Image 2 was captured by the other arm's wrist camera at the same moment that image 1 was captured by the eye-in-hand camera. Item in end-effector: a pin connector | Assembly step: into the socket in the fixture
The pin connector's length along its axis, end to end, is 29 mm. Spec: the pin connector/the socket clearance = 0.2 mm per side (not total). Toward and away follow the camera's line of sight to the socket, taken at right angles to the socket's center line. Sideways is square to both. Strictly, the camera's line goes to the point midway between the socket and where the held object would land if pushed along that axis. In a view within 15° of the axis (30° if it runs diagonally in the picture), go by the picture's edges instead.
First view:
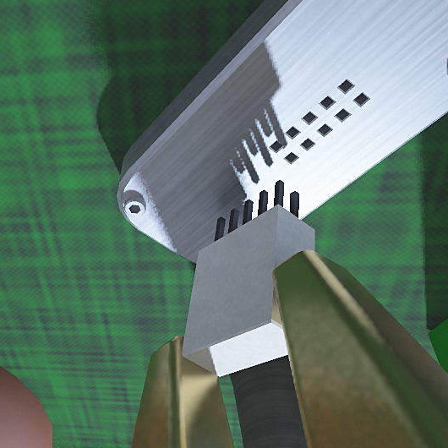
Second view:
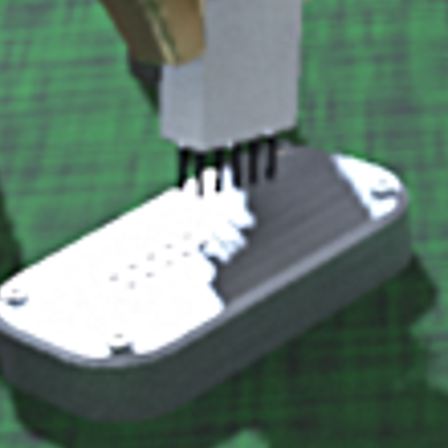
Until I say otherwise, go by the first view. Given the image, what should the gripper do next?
Swing the pin connector's tail end 10 degrees to the right and 7 degrees nearer to the camera, pivoting on its leading end. Move the pin connector 12.1 mm to the right and 11.8 mm nearer to the camera. Then slide it straight in.
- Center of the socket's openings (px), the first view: (317, 124)
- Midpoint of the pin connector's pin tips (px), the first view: (256, 206)
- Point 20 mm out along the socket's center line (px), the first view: (341, 201)
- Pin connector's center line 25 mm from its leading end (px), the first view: (244, 331)
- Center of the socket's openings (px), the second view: (159, 260)
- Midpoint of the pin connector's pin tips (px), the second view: (226, 186)
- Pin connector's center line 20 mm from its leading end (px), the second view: (232, 40)
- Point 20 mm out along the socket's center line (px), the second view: (141, 122)
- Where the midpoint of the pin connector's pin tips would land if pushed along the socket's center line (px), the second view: (229, 206)
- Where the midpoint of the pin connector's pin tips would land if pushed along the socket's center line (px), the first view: (255, 196)
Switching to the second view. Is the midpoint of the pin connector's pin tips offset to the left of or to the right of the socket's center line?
Right
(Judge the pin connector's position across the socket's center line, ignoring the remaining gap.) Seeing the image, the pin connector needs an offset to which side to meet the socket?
The left
